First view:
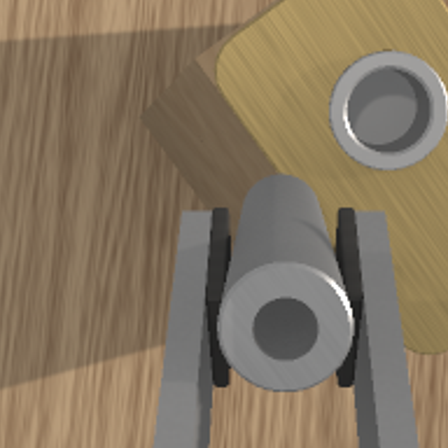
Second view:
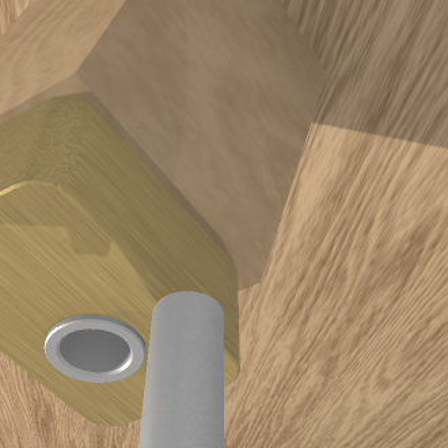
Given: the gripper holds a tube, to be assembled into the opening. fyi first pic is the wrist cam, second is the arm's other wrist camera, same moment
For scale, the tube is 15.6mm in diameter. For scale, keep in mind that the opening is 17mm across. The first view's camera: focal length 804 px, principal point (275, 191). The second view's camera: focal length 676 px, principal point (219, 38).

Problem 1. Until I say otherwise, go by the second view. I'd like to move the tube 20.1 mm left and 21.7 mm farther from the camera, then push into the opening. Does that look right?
Yes. It's already straight, so go ahead.

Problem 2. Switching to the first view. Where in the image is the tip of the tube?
(281, 212)

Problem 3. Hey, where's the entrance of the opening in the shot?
(389, 111)

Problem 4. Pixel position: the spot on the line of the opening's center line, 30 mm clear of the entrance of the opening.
(414, 123)

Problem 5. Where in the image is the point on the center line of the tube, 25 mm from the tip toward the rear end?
(282, 240)

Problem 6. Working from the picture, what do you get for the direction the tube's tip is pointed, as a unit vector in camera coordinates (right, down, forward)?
[0.00, -0.16, 0.99]

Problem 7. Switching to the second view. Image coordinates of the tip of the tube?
(188, 314)

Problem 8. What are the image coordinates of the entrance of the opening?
(94, 353)

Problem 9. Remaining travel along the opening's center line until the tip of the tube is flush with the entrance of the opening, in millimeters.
3.4 mm

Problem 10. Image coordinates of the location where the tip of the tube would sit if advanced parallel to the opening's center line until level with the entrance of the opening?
(188, 301)

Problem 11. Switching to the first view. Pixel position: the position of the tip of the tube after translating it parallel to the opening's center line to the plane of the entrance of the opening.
(280, 209)

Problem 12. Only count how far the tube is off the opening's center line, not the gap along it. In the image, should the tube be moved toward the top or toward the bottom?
Top

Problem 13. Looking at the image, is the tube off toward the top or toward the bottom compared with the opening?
It's off toward the bottom of the image.

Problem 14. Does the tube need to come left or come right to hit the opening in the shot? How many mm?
Right, 21.7 mm

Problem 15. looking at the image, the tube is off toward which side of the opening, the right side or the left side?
the left side
